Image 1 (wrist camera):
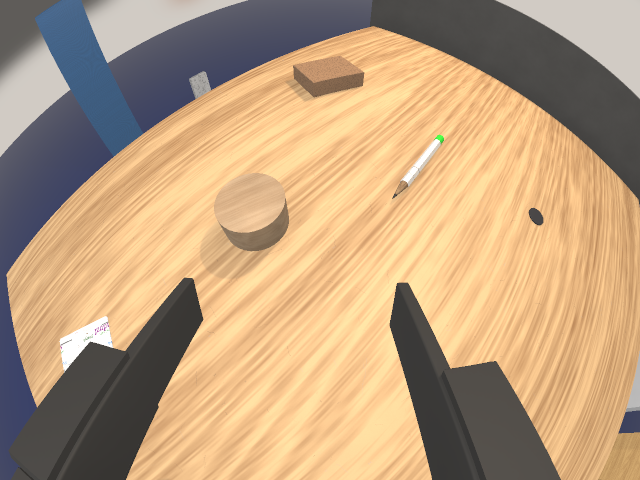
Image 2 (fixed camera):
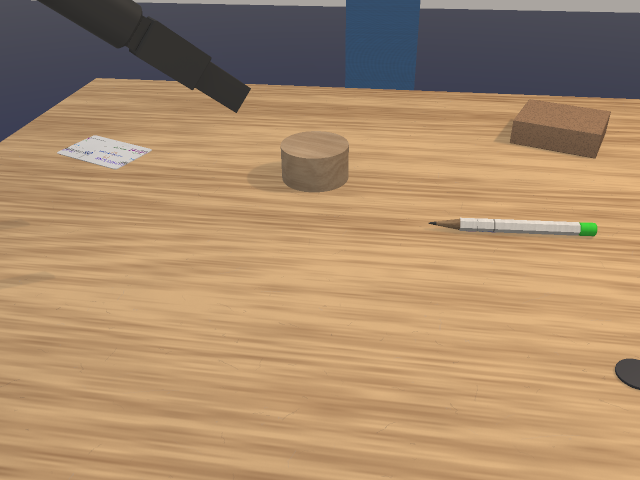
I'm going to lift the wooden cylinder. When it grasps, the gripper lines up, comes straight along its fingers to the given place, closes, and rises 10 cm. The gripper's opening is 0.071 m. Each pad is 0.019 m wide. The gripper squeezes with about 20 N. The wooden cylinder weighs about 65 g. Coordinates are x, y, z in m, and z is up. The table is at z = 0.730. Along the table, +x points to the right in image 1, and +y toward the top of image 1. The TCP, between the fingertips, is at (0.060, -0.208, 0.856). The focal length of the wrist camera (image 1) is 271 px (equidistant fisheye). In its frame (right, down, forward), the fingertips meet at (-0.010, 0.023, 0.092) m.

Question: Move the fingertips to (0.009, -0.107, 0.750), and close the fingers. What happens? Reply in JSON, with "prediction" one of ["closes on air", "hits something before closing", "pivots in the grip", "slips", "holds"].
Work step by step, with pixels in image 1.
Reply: Open fingertips: (214, 222) and (291, 222)
Their height above the table: 0.020 m
Way in: clear.
The fingers overlap it by 0.023 m from their tips.
Width at the pads: 0.061 m
Once gripped, the pads press on it about 15° from head-on.
Weight: about 65 g
Center of mass: (252, 211)
The pads can hold that.
Answer: {"prediction": "holds"}

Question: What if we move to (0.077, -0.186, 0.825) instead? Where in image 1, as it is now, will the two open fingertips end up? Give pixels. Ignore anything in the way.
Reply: (263, 276) and (407, 277)

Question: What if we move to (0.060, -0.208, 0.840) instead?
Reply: (213, 310) and (383, 315)

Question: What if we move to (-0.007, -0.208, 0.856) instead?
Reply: (82, 287) and (207, 303)

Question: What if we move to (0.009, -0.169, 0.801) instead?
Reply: (173, 262) and (278, 265)

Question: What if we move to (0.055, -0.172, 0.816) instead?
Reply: (230, 258) and (359, 260)

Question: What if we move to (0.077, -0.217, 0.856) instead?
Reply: (239, 328) and (439, 327)

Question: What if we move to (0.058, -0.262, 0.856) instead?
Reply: (183, 443) and (392, 458)

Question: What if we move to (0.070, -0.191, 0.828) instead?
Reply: (247, 283) and (396, 284)
